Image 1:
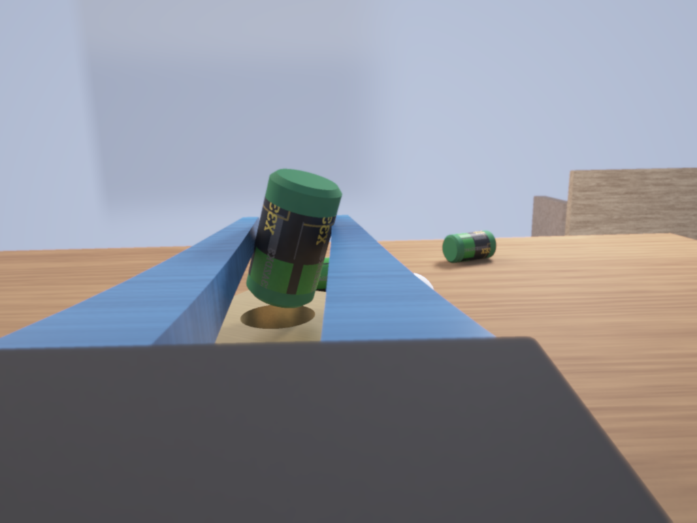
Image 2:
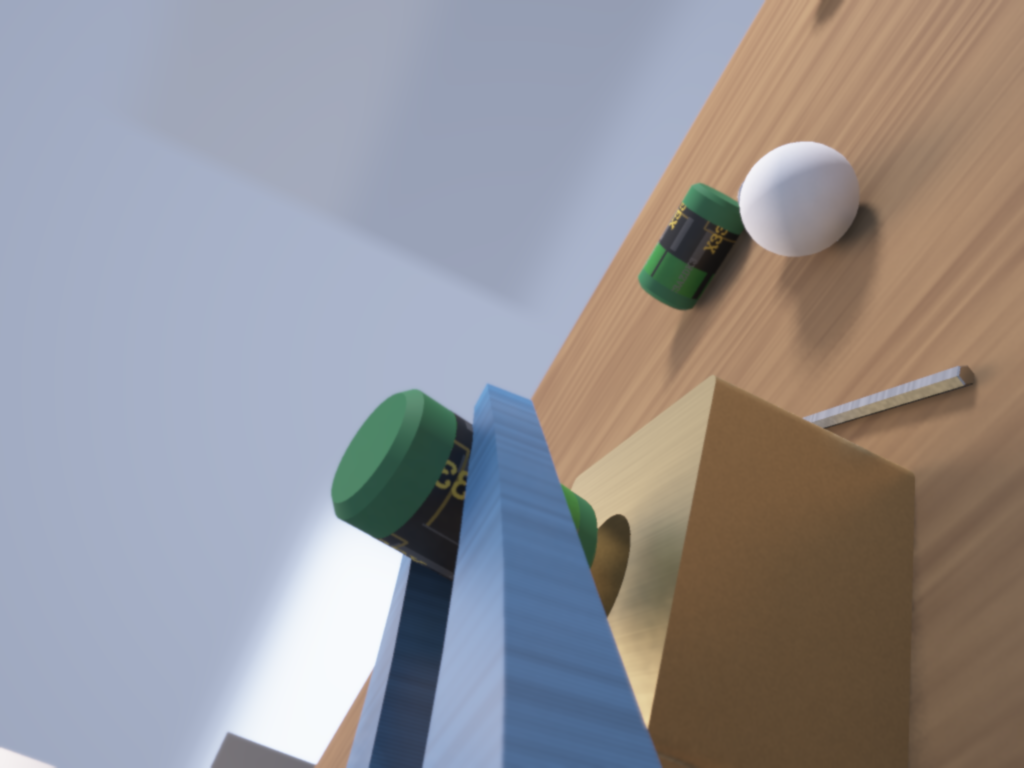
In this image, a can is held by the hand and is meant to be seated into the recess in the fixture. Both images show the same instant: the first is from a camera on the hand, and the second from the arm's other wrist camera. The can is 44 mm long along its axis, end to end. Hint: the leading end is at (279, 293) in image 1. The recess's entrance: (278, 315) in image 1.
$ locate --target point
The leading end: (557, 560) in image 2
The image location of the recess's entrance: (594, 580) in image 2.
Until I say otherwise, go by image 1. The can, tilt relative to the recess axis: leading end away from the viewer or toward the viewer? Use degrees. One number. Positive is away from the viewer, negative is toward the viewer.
11

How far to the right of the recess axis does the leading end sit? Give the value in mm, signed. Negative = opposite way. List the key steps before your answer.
Leading end at (279, 293), recess at (278, 315)
Gap along the axis ≈ 8.4 mm
Pushed straight in, it lands at (280, 315)
Its miss has a component of 2.5 px to the right
Scale that way ≈ 2.75 px/mm
Offset = 2.5 / 2.75 = 0.9 mm
Final answer: 0.9

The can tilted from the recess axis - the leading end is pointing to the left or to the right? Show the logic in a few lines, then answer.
Leading end at (279, 293)
30 mm back along its center line: (298, 216)
If it were straight, that would be at (274, 211)
The difference has a component of 22.7 px to the right
At about 2.91 px/mm, that's 22.7 / 2.91 = 7.8 mm
Its tail end leans asin(7.8 / 30) = 15° that way, so its leading end points to the left
Final answer: Left
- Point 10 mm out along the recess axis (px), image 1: (276, 289)
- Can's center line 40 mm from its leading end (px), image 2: (385, 456)
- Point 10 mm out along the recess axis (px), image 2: (548, 560)
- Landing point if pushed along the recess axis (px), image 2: (596, 577)

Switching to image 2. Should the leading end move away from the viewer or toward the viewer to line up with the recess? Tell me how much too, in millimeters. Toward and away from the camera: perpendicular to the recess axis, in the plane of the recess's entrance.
Away, 0.6 mm
